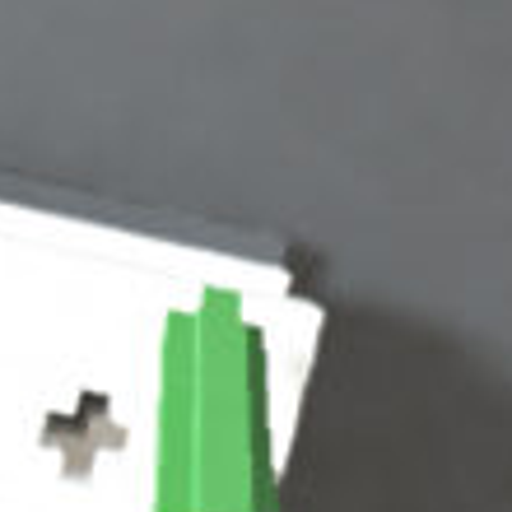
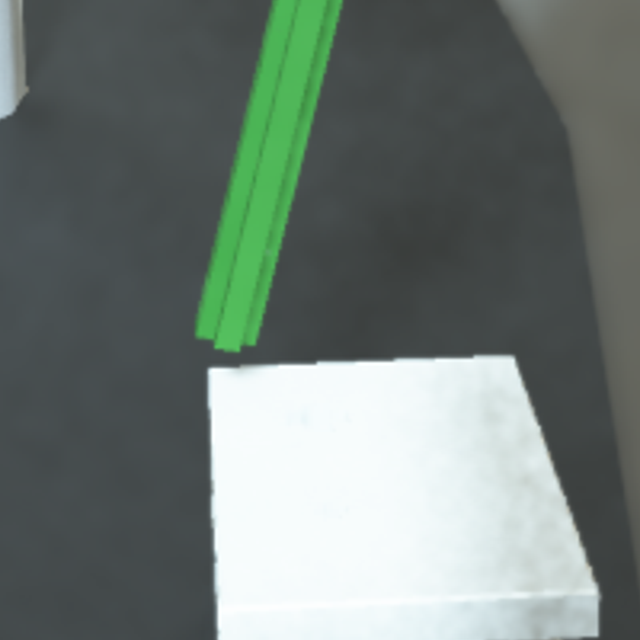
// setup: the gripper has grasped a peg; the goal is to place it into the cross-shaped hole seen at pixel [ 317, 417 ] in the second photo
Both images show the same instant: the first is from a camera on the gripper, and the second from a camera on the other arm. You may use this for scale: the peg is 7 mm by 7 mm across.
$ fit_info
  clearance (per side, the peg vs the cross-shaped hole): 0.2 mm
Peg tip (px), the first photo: (212, 334)
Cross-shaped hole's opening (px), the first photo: (88, 438)
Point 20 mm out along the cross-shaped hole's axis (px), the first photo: (107, 503)
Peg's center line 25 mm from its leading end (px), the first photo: (213, 495)
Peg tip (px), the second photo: (224, 335)
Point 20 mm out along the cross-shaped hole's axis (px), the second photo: (315, 259)
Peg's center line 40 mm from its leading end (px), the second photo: (302, 22)
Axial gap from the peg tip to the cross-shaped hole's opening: 8.3 mm
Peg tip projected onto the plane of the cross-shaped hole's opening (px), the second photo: (226, 398)
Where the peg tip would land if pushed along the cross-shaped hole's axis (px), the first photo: (199, 314)
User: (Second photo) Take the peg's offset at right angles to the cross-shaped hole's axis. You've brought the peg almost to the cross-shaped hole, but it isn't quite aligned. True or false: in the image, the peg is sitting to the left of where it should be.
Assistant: True
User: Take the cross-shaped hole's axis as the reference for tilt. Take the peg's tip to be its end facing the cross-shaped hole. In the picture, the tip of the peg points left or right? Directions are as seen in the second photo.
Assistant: left
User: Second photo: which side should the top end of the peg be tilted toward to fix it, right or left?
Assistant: left
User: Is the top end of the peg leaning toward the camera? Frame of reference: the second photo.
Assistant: Yes
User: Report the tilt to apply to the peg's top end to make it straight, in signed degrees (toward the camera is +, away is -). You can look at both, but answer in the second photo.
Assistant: -2°
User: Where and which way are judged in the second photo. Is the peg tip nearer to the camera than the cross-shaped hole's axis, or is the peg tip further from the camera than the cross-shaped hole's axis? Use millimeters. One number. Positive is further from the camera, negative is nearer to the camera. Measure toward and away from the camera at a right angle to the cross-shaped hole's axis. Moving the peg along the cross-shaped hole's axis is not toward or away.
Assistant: 5.2
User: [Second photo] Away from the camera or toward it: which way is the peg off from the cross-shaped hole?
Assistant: away
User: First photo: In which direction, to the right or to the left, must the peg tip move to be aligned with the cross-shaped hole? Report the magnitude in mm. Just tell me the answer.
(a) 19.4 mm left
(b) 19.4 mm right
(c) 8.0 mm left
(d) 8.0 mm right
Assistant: c
